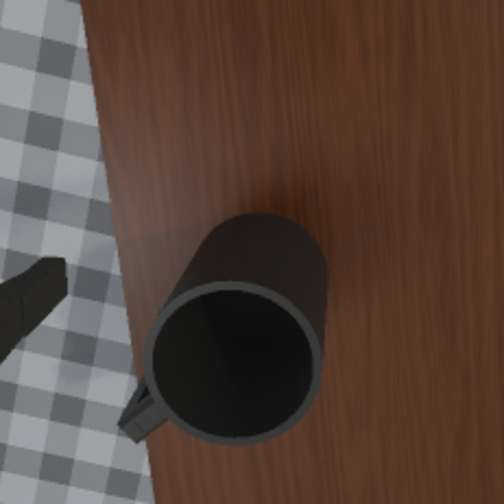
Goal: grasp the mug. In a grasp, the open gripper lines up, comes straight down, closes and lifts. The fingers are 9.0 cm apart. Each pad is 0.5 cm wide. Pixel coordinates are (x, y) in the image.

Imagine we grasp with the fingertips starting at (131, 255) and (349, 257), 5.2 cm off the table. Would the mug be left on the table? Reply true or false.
true
